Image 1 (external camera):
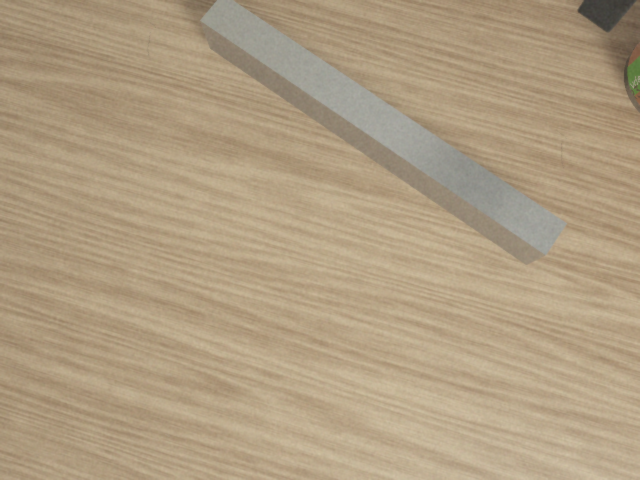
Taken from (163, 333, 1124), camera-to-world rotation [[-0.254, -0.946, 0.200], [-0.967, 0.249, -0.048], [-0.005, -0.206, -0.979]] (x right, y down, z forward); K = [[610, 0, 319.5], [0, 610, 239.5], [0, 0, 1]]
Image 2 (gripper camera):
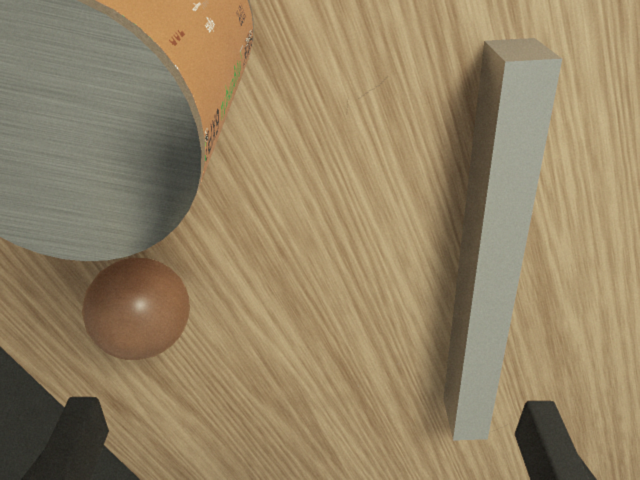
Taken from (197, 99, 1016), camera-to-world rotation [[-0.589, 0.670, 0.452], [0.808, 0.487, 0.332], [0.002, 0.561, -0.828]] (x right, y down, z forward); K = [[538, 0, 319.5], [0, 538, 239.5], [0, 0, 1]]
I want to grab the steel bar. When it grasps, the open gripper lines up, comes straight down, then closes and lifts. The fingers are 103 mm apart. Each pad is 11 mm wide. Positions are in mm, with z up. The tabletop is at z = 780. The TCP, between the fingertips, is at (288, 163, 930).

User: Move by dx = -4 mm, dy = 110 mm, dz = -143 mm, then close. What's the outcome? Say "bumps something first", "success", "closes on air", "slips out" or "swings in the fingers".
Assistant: success
